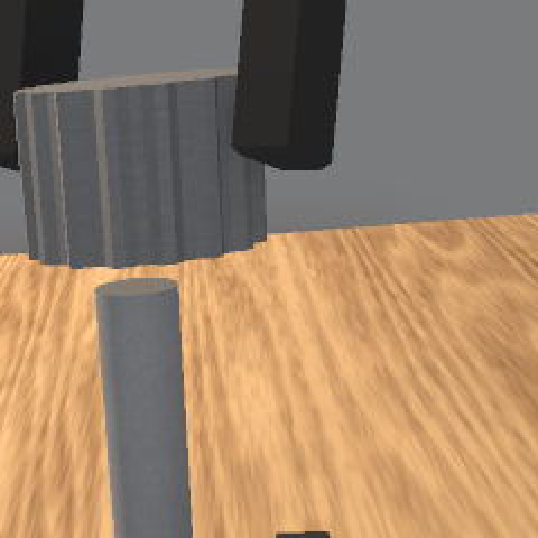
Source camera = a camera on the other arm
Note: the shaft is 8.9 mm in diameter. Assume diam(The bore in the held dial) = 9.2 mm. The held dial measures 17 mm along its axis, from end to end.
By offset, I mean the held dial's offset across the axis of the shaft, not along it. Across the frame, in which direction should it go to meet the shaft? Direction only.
left
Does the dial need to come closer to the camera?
Yes.
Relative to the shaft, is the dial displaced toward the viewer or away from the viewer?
Away from the viewer
